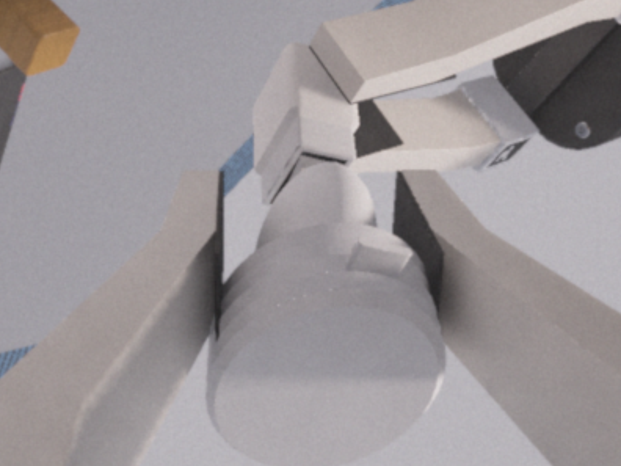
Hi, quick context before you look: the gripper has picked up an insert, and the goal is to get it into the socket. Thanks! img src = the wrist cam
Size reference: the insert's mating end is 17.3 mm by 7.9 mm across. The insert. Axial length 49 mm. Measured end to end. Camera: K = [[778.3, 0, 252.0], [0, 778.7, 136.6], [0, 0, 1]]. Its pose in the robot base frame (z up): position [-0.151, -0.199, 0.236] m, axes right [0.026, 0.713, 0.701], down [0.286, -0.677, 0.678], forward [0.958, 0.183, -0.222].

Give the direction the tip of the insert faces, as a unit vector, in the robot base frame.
[0.60, 0.55, -0.59]
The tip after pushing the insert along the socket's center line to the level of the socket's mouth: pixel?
(303, 169)
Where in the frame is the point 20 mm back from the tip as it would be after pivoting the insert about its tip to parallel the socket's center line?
(310, 277)
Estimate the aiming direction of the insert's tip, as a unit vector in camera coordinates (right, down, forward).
[-0.01, -0.60, 0.80]
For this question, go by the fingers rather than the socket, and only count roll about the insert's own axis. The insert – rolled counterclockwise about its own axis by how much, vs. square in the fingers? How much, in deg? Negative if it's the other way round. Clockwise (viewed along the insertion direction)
-17
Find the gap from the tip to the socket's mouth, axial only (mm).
5.3
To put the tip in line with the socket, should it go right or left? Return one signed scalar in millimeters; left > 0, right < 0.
-0.7
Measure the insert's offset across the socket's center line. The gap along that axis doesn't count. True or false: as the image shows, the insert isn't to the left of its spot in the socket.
False
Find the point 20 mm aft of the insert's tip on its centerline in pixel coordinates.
(311, 261)
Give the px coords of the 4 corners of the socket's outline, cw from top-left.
(303, 152), (345, 161), (310, 210), (270, 202)
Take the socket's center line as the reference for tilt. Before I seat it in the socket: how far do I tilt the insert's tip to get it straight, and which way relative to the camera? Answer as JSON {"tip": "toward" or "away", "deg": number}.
{"tip": "toward", "deg": 14}
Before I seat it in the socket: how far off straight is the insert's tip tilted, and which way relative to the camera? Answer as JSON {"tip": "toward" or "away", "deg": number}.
{"tip": "away", "deg": 14}
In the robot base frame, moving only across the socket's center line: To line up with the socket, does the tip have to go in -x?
No
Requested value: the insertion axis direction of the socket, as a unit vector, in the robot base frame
[0.39, 0.63, -0.67]
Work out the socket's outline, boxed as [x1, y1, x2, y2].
[270, 152, 345, 210]
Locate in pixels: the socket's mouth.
(307, 182)
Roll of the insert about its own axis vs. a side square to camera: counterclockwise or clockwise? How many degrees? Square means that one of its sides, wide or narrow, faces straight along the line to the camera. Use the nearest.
24° clockwise
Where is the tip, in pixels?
(304, 190)
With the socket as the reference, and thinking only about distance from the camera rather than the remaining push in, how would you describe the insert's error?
Closer to the camera than the target
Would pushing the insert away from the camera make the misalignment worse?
No
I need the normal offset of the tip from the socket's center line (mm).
4.9
